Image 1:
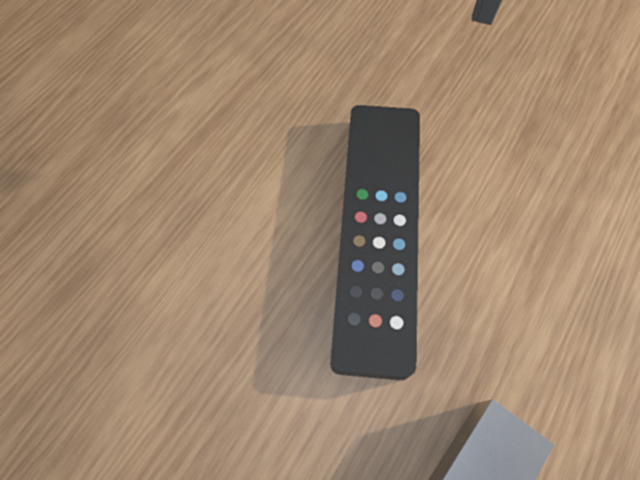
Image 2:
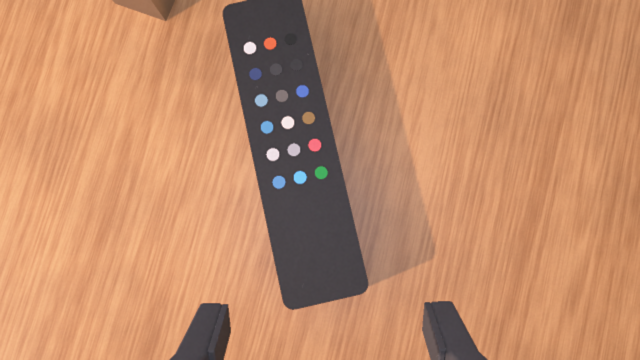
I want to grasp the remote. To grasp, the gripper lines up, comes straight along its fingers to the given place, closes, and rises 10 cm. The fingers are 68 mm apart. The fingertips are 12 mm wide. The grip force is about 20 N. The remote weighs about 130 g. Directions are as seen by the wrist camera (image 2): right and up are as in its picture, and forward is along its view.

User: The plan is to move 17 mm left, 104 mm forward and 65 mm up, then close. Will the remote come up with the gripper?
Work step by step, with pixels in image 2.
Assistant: Open fingertips: (235, 151) and (354, 150)
Their height above the table: 13 mm
Way in: clear.
The fingers overlap it by 10 mm from their tips.
Width at the pads: 50 mm
Once gripped, the pads press on it about 15° from head-on.
Weight: about 130 g
Center of mass: (293, 146)
The pads can hold that.
Answer: Yes

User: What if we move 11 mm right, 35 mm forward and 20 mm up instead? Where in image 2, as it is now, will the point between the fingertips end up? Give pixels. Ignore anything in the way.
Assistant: (350, 246)

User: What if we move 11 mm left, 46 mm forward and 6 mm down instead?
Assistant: (301, 299)
